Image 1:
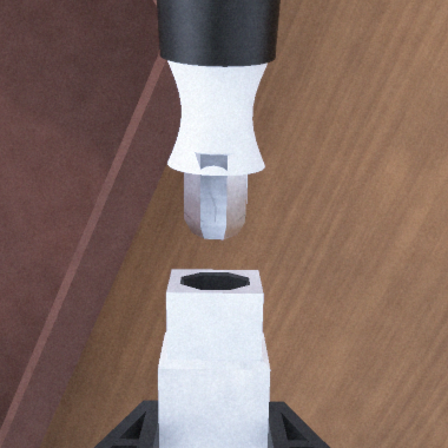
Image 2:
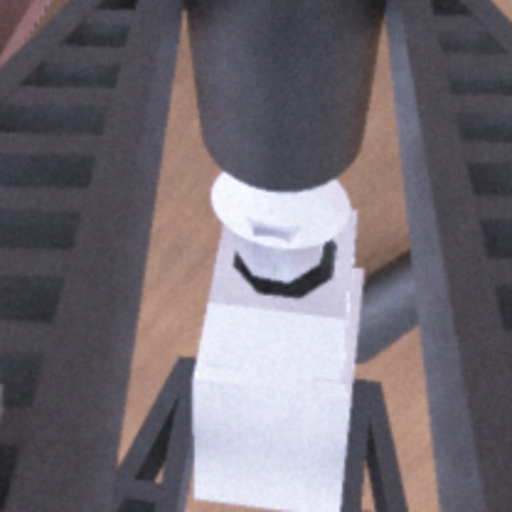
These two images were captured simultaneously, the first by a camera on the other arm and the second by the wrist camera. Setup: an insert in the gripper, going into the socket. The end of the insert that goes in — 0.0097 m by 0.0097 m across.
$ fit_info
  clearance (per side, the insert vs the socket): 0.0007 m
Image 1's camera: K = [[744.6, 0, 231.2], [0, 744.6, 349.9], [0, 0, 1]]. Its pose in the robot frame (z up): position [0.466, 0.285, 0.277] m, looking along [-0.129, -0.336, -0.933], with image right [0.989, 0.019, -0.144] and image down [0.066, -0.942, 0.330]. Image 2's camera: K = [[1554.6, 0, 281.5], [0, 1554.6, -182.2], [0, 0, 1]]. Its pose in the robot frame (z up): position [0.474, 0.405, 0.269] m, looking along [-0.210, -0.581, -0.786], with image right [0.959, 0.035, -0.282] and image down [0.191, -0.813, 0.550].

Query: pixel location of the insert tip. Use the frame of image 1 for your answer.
(215, 230)
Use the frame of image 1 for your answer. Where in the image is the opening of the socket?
(215, 280)
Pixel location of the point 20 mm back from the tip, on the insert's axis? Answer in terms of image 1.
(217, 104)
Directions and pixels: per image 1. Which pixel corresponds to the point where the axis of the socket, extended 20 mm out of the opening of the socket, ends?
(216, 165)
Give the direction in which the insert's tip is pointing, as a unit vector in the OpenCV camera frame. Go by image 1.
[-0.02, 0.85, 0.53]
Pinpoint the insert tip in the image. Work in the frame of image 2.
(280, 249)
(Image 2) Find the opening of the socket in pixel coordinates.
(285, 255)
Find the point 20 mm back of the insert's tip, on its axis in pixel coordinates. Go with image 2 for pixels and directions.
(281, 159)
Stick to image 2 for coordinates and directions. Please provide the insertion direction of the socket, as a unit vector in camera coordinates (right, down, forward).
[-0.03, 0.81, 0.59]
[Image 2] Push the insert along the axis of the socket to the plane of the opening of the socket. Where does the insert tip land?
(277, 306)
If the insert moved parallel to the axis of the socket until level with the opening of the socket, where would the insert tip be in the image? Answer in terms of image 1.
(214, 292)
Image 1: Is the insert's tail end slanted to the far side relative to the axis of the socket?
No
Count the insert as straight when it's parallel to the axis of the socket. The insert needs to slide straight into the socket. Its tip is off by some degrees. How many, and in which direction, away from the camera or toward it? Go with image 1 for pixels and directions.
12 degrees, away from the camera.
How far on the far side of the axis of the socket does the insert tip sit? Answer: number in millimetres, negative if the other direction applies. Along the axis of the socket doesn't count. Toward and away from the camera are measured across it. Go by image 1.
-8
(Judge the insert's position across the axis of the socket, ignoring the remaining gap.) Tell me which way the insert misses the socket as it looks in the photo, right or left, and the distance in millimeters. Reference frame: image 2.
Left, 1 millimeter
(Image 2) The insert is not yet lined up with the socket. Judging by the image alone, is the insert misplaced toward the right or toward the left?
Toward the left
